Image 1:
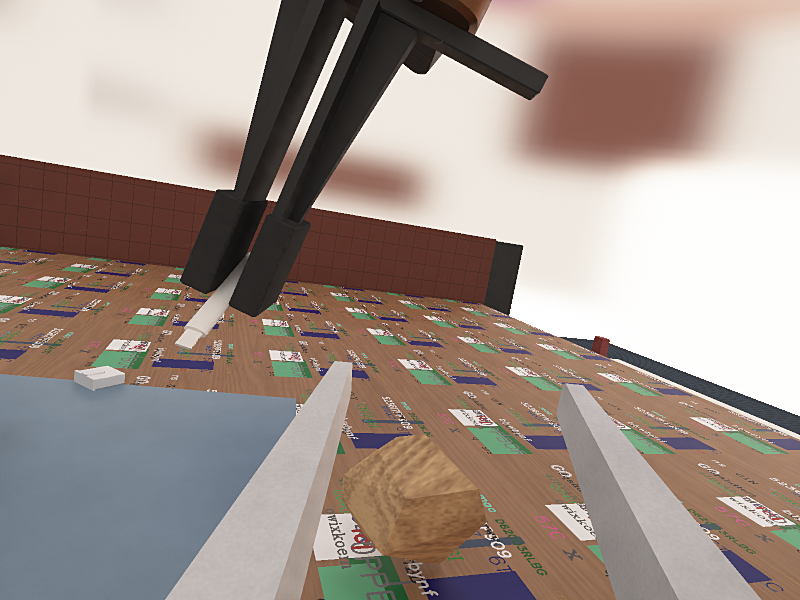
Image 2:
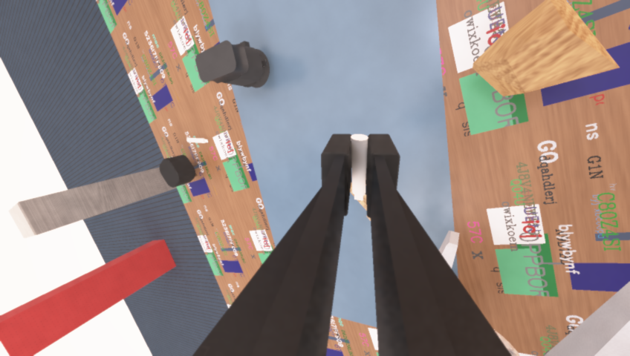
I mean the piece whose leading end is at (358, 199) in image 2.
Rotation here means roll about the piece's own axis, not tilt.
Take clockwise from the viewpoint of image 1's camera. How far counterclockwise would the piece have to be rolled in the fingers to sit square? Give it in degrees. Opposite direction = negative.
-9

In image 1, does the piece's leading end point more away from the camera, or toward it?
toward

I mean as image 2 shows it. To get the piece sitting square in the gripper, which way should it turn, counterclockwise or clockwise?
counterclockwise
